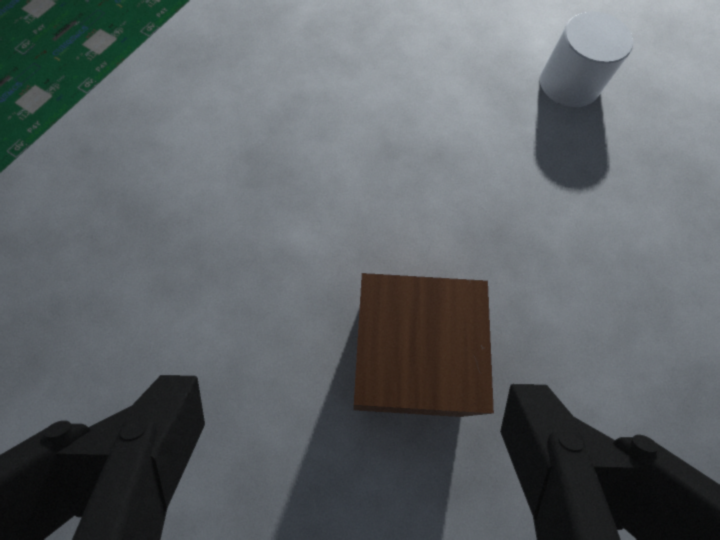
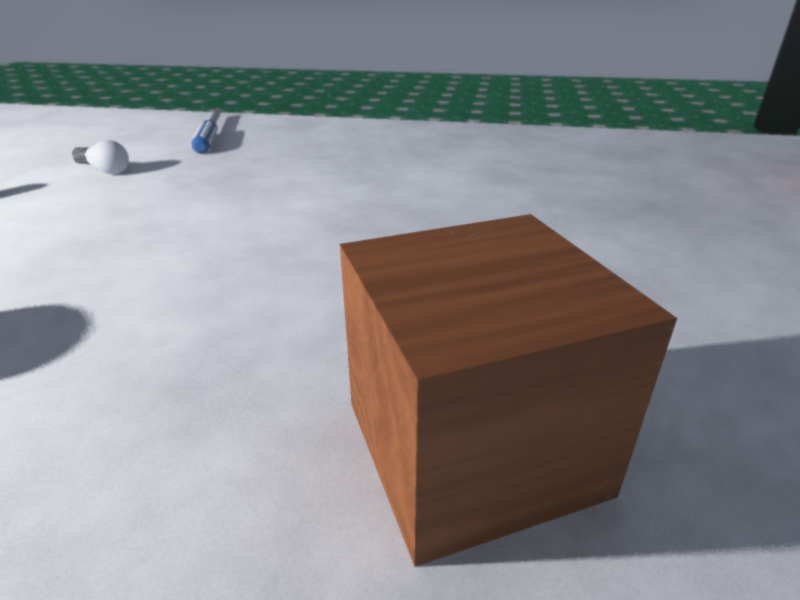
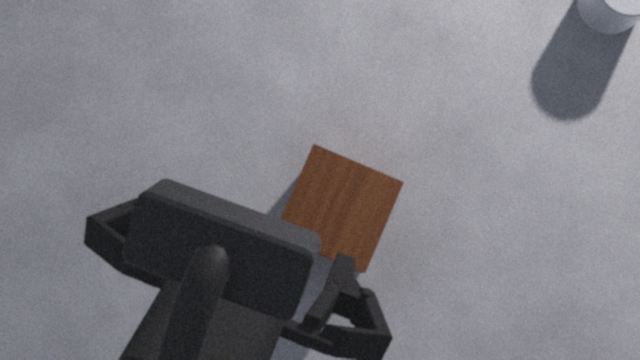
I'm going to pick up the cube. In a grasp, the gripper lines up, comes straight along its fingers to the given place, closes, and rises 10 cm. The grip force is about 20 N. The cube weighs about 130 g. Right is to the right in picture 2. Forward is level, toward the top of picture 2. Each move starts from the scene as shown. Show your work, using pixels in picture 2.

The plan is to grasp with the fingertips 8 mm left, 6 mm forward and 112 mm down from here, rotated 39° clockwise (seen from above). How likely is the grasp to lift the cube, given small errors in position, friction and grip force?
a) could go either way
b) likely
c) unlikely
Open fingertips: [616, 540] and [610, 327]
Their height above the table: 26 mm
Way in: clear.
The fingers overlap it by 16 mm from their tips.
They meet a corner or a slope.
That's too steep for friction to hold.
Answer: c

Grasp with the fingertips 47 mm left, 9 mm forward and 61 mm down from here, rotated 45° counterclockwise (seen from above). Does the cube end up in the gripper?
Open fingertips: [321, 200] and [675, 260]
Their height above the table: 77 mm
Way in: clear.
Between the pads: nothing. They close 16 mm short of it.
Answer: No.

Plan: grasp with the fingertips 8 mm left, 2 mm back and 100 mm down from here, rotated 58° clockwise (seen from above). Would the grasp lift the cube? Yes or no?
Open fingertips: [572, 507] and [675, 318]
Their height above the table: 39 mm
Way in: clear.
The fingers overlap it by 13 mm from their tips.
They meet a corner or a slope.
That's too steep for friction to hold.
Answer: No

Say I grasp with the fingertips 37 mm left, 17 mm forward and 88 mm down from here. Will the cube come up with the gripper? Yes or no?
Open fingertips: [439, 246] and [606, 411]
Their height above the table: 50 mm
Way in: clear.
The fingers overlap it by 22 mm from their tips.
Width at the pads: 60 mm
Once gripped, the pads press on it about 5° from head-on.
Weight: about 130 g
Center of mass: [479, 371]
The pads can hold that.
Answer: Yes
